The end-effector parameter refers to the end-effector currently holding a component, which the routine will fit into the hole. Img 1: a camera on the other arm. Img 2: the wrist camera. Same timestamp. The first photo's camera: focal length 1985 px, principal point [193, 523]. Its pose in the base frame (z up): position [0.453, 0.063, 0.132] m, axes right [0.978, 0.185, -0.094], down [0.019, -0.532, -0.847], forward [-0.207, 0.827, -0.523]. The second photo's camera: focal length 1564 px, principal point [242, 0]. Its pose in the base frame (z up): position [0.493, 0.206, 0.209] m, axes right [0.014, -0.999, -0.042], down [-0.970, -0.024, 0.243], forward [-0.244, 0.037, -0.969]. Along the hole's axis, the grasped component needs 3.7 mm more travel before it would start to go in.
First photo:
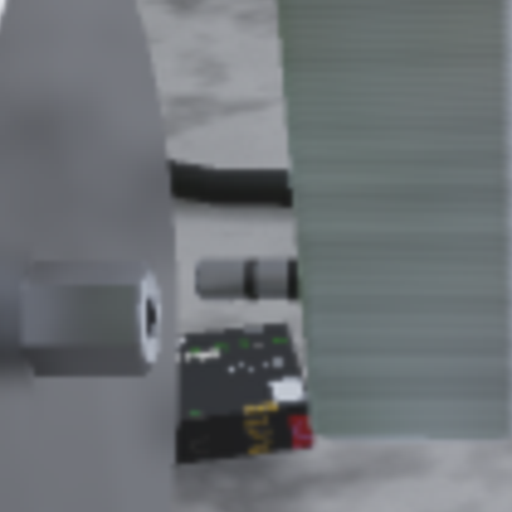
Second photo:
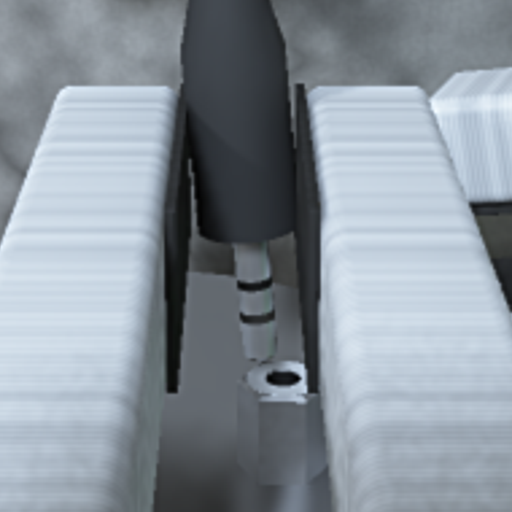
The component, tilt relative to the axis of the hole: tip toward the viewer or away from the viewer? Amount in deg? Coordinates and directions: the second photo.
Toward, 3.2°
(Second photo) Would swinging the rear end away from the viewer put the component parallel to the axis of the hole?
No
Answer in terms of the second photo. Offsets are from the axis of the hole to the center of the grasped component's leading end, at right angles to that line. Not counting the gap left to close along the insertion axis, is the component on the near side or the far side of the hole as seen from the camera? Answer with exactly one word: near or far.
near
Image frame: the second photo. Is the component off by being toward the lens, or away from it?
Toward the lens, 2.4 mm.
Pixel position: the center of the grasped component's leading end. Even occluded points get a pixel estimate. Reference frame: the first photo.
[195, 279]
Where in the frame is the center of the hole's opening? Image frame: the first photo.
[150, 317]
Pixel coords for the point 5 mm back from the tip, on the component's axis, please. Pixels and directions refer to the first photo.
[255, 279]
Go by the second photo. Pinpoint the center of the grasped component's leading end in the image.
[261, 356]
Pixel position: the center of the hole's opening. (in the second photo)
[283, 378]
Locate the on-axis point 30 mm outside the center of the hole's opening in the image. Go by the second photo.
[285, 103]
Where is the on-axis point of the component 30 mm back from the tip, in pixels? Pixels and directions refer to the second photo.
[234, 71]
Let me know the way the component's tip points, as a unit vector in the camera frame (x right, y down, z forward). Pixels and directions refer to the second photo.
[0.09, 0.98, 0.19]
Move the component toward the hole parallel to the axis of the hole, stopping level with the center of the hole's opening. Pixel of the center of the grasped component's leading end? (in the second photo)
[261, 389]
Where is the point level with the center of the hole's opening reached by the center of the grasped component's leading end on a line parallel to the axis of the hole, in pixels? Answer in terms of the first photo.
[151, 280]
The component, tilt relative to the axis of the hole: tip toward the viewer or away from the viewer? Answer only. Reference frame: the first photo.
Toward
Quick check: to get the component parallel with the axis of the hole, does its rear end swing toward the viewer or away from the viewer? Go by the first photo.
Toward
